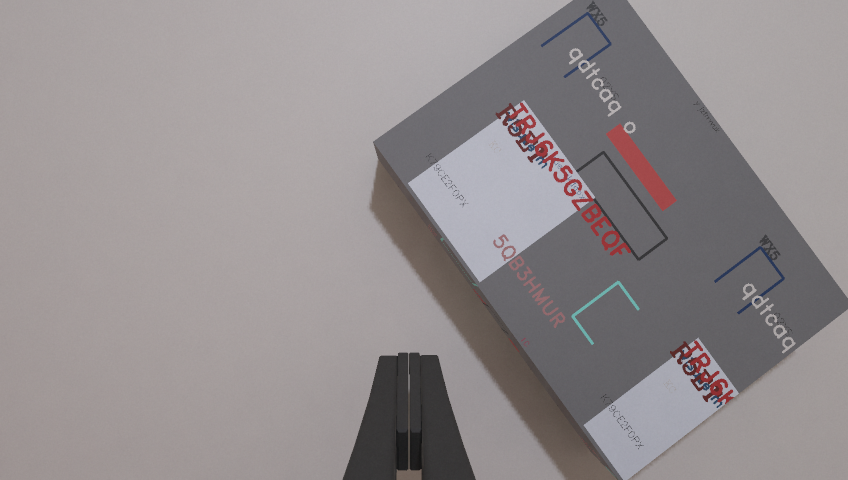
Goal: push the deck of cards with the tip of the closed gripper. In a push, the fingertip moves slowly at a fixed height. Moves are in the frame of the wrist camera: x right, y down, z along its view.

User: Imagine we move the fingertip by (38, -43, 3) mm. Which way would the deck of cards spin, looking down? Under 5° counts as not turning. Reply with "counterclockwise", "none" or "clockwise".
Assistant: clockwise
